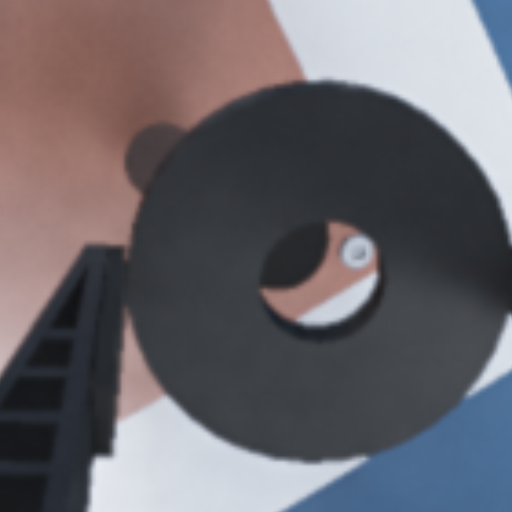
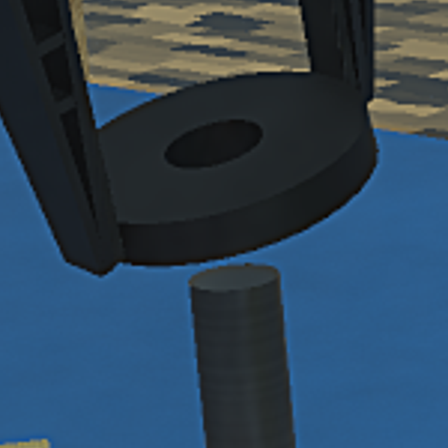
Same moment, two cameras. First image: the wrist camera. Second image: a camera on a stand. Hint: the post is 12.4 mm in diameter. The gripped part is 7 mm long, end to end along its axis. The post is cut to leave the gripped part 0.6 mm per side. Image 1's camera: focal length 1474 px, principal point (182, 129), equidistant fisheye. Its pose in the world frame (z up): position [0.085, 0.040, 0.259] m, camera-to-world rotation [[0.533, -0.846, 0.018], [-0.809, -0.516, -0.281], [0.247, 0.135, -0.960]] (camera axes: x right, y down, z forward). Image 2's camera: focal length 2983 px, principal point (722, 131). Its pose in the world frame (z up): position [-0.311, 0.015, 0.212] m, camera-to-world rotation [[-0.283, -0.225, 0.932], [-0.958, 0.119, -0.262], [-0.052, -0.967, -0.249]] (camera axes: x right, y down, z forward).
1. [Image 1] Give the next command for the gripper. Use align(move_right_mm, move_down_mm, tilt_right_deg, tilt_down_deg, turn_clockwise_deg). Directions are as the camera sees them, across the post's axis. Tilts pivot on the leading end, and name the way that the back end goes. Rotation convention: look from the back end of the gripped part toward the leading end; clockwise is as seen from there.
align(0.0, -0.2, 14, -2, 0)
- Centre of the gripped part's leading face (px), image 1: (317, 266)
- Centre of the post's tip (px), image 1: (281, 241)
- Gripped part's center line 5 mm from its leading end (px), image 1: (321, 278)
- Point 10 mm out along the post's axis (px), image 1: (308, 259)
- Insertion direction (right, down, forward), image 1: [-0.25, -0.14, 0.96]
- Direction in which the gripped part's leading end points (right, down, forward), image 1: [0.00, -0.18, 0.98]
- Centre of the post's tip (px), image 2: (234, 276)
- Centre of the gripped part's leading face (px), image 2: (226, 186)
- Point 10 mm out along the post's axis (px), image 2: (227, 206)
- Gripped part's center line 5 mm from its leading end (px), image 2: (217, 154)
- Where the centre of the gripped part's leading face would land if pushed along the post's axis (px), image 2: (235, 277)
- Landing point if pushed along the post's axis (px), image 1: (281, 242)
